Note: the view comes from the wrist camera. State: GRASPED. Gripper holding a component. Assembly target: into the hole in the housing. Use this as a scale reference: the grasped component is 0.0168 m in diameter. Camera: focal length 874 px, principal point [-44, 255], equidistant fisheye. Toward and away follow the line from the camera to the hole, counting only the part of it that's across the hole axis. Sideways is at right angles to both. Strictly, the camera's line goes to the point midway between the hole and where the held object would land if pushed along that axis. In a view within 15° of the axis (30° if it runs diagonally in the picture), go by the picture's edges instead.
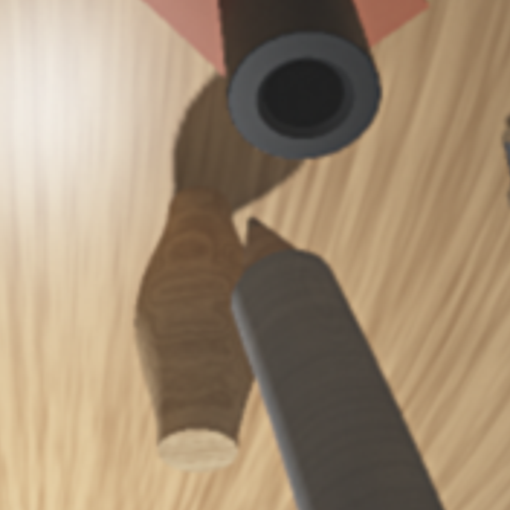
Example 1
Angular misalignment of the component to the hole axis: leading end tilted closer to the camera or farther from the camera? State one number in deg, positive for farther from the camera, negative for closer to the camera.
8
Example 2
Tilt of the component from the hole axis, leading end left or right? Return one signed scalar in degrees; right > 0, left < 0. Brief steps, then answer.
Leading end at [251, 220]
50 mm back along its center line: [340, 432]
If it were straight, that would be at [262, 476]
The difference has a component of 80.8 px right
At about 7.44 px/mm, that's 80.8 / 7.44 = 10.9 mm
Its rear end leans asin(10.9 / 50) = 13° that way, so its leading end points left
=> -13
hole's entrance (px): [305, 99]
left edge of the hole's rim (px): [265, 105]
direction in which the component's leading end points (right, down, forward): [0.03, -0.57, 0.82]
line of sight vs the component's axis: 37°
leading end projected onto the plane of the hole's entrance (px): [239, 90]
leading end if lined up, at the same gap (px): [329, 230]
